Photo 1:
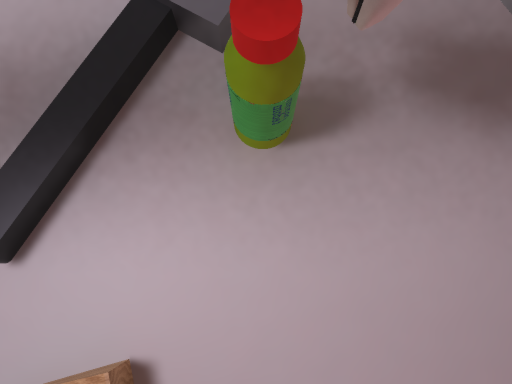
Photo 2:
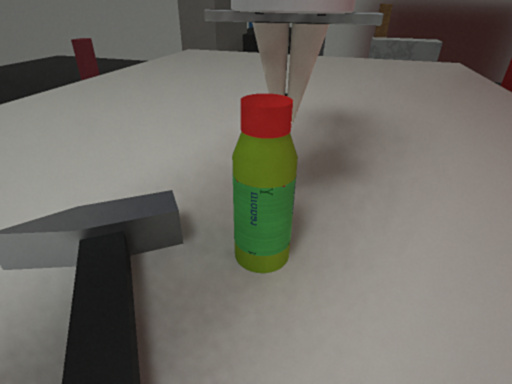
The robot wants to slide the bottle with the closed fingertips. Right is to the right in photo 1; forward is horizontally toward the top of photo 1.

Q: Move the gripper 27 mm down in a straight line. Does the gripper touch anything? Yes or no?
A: No
